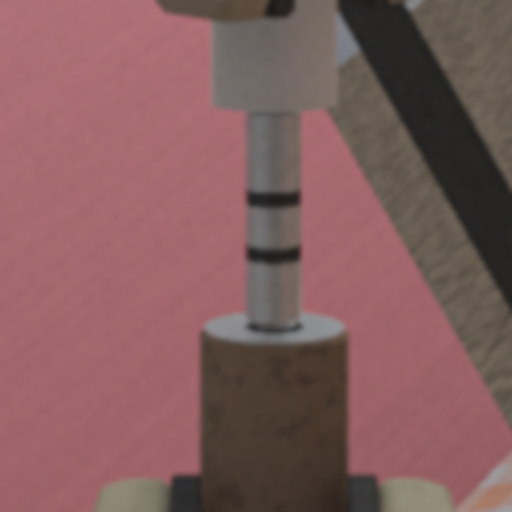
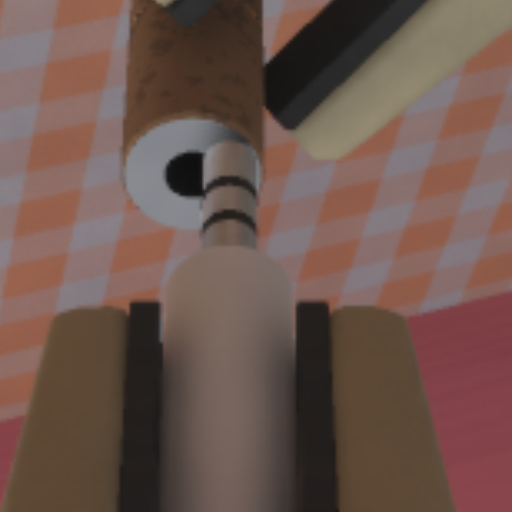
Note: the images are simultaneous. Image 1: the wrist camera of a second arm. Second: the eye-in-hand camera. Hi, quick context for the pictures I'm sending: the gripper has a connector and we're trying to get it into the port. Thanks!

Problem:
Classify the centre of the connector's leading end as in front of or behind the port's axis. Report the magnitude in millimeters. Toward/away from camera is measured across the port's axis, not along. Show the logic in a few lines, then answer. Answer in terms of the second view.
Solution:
The second view: tip at x=229, y=157, port at x=192, y=174
The first view: tip at x=273, y=325, port at x=274, y=327
Let g be the gap along the axis, d the offset away from the second view's camera, and s the offset to the right in the second view
s ≈ 2.4 mm
In the second view it looks -1.1 mm out along the axis: 0.6 g + 0.8 d - 0.01 s = -1.1
In the first view it looks 0.1 mm out along the axis: 0.98 g + 0.14 d - 0.17 s = 0.1
Solving: g = 0.8 mm, d = -1.9 mm
Final answer: In front, 1.9 mm
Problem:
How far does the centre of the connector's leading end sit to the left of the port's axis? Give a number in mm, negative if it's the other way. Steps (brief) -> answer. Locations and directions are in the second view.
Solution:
Tip at x=229, y=157, port at x=192, y=174
Gap along the axis ≈ 0.8 mm
Pushed straight in, it lands at x=229, y=150
Its miss has a component of 36.5 px to the right
Scale that way ≈ 15.2 px/mm
Offset = 36.5 / 15.2 = 2.4 mm
Final answer: -2.4
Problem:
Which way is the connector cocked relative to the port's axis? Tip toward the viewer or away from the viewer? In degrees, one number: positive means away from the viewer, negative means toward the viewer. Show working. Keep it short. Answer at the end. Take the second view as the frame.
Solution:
Tip at x=229, y=157
30 mm back along its center line: x=228, y=483
If it were straight, that would be at x=228, y=483
The difference has a component of 0.0 px away from the viewer
At about 13.62 px/mm, that's 0.0 / 13.62 = 0.0 mm
Its tail end leans asin(0.0 / 30) = 0° that way
Final answer: 0
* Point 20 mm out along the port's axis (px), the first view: x=274, y=16
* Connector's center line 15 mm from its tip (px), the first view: x=273, y=87
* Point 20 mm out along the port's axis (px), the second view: x=187, y=379
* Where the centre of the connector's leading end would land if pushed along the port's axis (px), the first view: x=273, y=338
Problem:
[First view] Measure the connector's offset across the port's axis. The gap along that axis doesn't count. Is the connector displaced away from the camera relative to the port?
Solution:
No
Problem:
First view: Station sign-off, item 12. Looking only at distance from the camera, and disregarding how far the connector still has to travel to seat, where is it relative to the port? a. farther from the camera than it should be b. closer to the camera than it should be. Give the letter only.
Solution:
b
